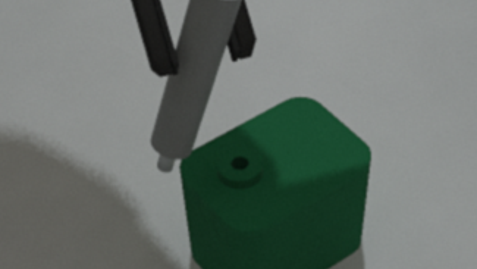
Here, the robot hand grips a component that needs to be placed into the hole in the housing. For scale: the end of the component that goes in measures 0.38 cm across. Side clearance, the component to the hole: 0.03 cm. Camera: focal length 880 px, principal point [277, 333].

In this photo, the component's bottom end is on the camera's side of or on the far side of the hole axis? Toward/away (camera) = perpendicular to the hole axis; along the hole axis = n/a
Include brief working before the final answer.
Tip at [164, 167], hole at [239, 162]
Gap along the axis ≈ 4.4 mm
Pushed straight in, it lands at [166, 180]
Its miss has a component of 10.8 px towards the camera
Scale that way ≈ 3.09 px/mm
Offset = 10.8 / 3.09 = 3.5 mm
=> camera's side

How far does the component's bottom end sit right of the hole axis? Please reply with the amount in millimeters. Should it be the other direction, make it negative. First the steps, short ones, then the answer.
Tip at [164, 167], hole at [239, 162]
Gap along the axis ≈ 4.4 mm
Pushed straight in, it lands at [166, 180]
Its miss has a component of 74.6 px left
Scale that way ≈ 4.22 px/mm
Offset = 74.6 / 4.22 = 17.7 mm
=> -17.7

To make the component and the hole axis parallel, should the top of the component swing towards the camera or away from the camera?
towards

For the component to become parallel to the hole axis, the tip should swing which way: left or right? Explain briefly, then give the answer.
Tip at [164, 167]
30 mm back along its center line: [196, 60]
If it were straight, that would be at [147, 63]
The difference has a component of 48.7 px right
At about 4.9 px/mm, that's 48.7 / 4.9 = 9.9 mm
Its top leans asin(9.9 / 30) = 19° that way, so its tip points left
=> right
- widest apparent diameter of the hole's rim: 18 px
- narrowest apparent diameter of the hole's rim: 13 px
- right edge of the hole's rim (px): [248, 161]
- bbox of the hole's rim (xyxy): [230, 156, 248, 169]
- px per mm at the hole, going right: 4.2
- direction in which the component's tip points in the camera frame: [-0.32, 0.59, 0.74]
